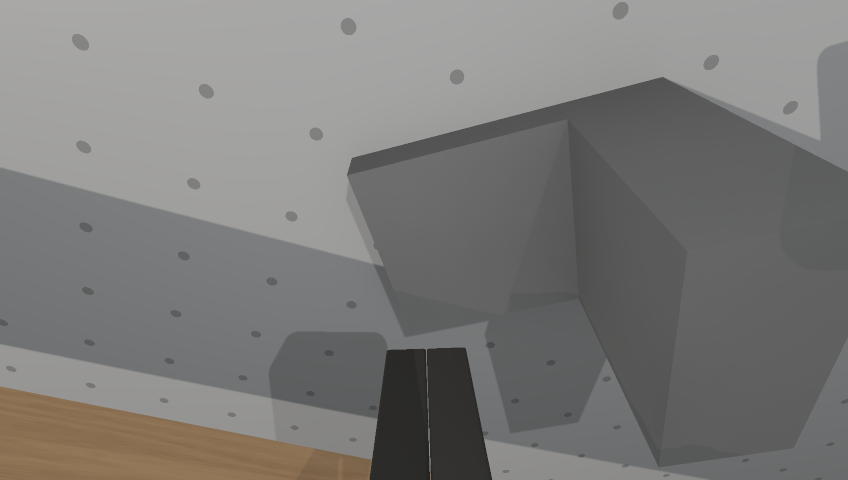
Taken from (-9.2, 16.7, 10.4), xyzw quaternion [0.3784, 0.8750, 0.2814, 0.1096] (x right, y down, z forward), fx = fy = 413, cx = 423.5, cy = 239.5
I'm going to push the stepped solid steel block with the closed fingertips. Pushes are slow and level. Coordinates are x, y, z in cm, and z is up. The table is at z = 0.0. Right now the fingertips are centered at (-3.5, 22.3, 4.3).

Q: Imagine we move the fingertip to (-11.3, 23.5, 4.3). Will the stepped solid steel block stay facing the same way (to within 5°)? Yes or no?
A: No

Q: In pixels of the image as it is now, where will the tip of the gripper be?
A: (798, 181)

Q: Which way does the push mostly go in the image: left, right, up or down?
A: right

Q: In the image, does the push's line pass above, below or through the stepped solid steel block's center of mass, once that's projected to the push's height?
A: Above it
